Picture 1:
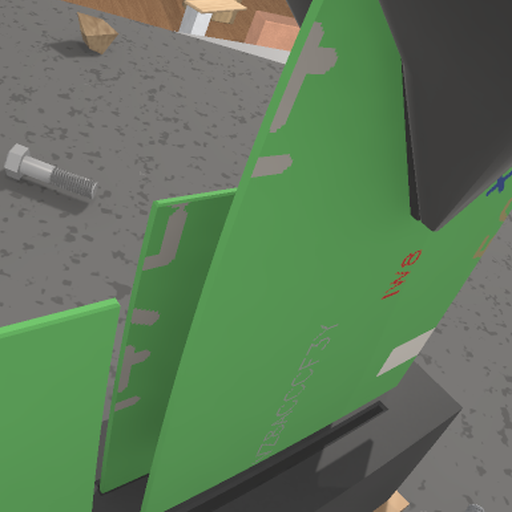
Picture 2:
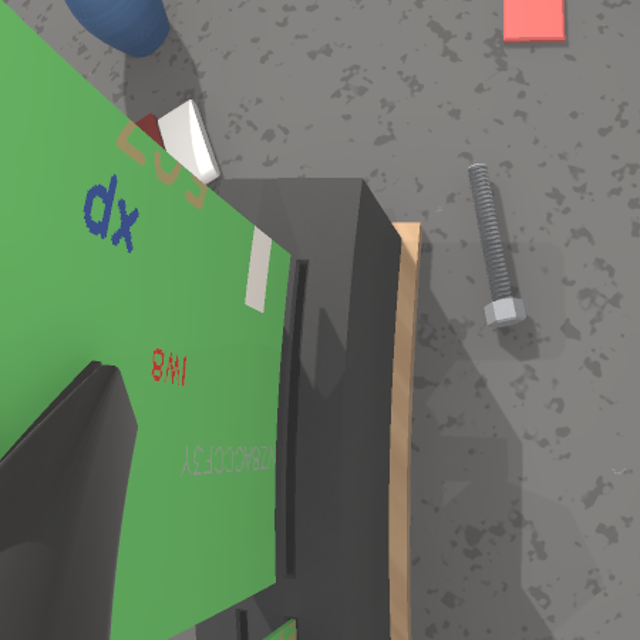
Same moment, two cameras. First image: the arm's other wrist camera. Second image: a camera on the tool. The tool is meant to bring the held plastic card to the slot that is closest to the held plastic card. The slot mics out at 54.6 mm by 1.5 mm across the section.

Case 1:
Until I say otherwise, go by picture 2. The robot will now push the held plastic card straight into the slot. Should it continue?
Yes. It's lined up and straight, so slide it straight in.
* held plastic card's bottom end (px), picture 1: (287, 444)
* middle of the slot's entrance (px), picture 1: (276, 467)
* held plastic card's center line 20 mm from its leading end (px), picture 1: (332, 363)
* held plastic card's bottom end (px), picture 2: (275, 417)
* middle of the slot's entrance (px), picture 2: (290, 418)
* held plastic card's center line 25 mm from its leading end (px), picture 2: (204, 410)
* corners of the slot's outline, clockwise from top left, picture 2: (298, 267), (305, 267), (292, 571), (285, 570)
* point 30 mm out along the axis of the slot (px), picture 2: (211, 411)
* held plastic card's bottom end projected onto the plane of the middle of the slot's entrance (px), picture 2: (289, 419)
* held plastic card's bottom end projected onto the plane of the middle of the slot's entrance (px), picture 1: (275, 466)
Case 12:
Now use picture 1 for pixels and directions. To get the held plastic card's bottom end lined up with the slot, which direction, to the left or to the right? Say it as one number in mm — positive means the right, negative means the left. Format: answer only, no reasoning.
0
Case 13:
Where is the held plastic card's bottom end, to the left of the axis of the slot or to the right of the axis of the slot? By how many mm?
0 mm
